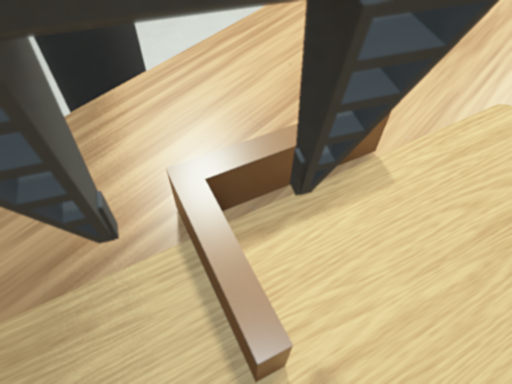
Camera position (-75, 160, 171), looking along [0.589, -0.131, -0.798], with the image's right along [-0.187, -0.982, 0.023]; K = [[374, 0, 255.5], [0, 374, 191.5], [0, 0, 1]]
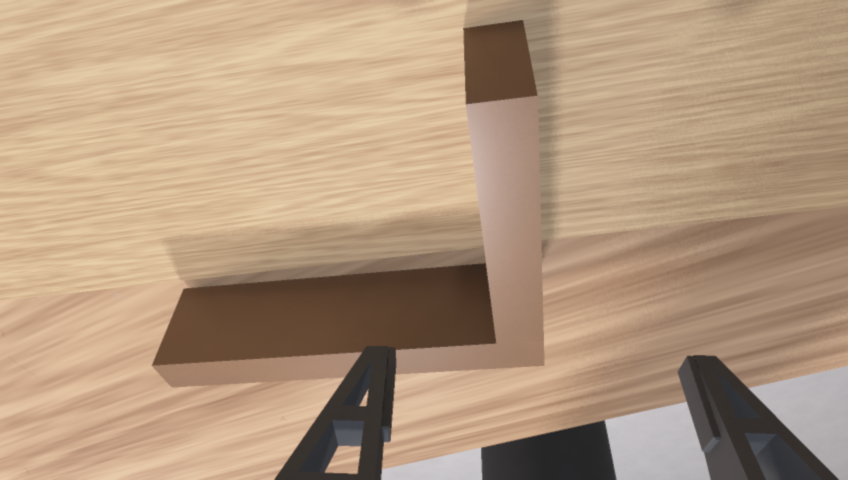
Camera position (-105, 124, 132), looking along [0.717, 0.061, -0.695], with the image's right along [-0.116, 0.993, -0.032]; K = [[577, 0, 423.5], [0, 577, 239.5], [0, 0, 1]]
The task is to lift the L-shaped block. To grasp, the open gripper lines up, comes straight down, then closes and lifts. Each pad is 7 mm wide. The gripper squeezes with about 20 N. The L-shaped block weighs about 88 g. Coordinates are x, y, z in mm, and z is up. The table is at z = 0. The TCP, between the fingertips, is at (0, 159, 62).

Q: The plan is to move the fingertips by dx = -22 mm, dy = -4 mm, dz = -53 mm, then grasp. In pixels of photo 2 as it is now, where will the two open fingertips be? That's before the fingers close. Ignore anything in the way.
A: (399, 130) and (643, 135)

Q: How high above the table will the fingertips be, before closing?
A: 10 mm

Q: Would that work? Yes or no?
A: Yes

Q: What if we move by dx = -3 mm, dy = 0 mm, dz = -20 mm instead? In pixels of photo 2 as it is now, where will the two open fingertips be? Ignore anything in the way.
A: (402, 277) and (662, 284)

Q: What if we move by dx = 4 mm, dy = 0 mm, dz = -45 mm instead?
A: (405, 223) and (629, 229)

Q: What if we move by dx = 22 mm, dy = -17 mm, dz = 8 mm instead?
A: (315, 428) and (580, 436)

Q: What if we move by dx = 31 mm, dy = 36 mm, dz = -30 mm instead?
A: (515, 336) and (725, 342)
